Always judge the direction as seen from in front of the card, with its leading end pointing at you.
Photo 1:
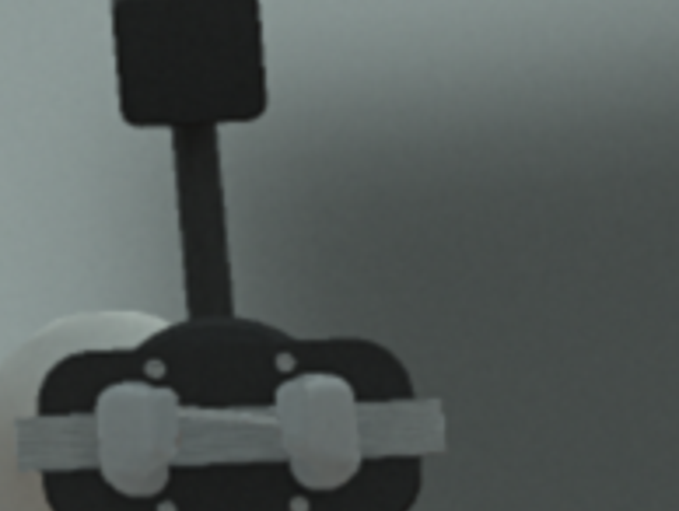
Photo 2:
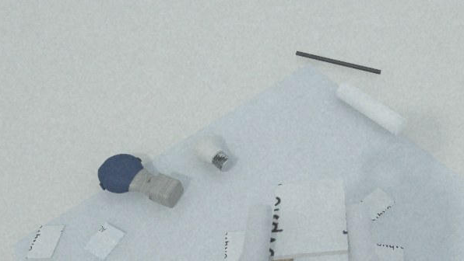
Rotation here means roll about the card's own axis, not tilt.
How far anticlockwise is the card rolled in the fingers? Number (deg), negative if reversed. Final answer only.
-8
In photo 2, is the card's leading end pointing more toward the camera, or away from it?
Away
